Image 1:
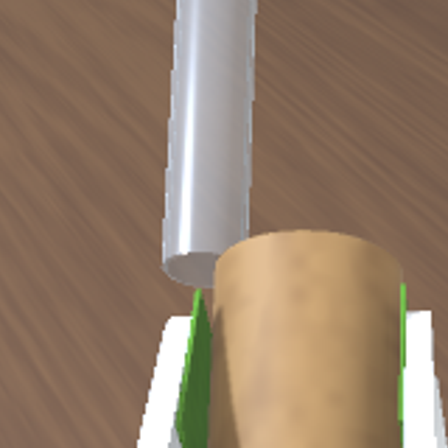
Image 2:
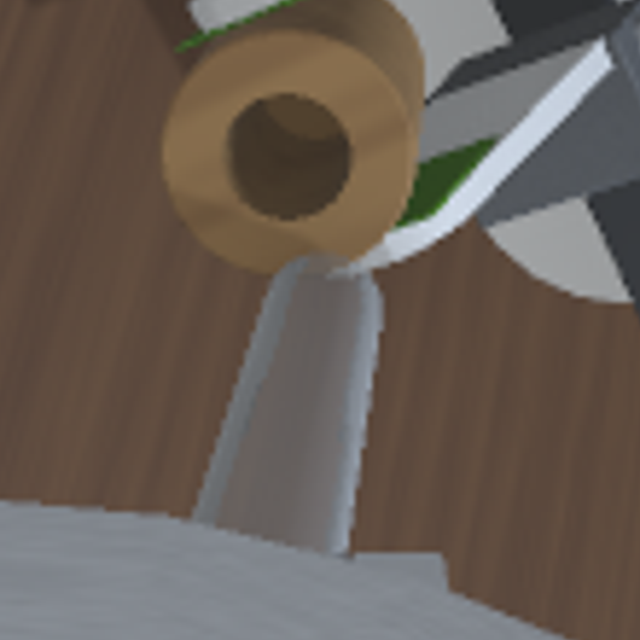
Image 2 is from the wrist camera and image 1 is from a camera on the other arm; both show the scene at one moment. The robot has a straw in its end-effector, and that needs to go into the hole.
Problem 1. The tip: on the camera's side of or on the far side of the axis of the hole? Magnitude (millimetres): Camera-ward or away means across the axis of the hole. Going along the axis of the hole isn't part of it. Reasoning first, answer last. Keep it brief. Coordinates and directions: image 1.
Image 1: tip at [204, 270], hole at [310, 271]
Image 2: tip at [324, 308], hole at [286, 157]
Let g be the gap along the axis, d the offset away from image 1's camera, and s the offset to the right in image 1
s ≈ -12.5 mm
In image 1 it looks -0.3 mm out along the axis: 0.9 g - 0.43 d - 0.02 s = -0.3
In image 2 it looks 11.0 mm out along the axis: 0.26 g + 0.82 d - 0.52 s = 11.0
Solving: g = 1.7 mm, d = 4.9 mm
Answer: Far side, 4.9 mm
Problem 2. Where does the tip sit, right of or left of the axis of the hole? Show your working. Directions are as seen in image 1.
Tip at [204, 270], hole at [310, 271]
Gap along the axis ≈ 1.8 mm
Pushed straight in, it lands at [204, 283]
Its miss has a component of 105.8 px left
Scale that way ≈ 8.48 px/mm
Offset = 105.8 / 8.48 = 12.5 mm
Answer: Left
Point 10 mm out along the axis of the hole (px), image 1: [311, 196]
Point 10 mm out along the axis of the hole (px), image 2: [274, 187]
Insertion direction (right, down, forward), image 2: [0.04, -0.37, 0.93]
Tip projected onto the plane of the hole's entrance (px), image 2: [325, 302]
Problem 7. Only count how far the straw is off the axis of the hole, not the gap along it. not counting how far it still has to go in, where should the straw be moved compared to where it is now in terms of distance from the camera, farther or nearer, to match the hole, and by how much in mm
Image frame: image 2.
nearer, 11.5 mm
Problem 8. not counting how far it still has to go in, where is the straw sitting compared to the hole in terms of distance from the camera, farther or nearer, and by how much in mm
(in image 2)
farther, 11.5 mm
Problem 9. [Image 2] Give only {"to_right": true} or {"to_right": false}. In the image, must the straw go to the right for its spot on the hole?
{"to_right": false}
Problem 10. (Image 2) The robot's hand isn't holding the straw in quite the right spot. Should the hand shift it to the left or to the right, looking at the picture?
It should shift it to the left.
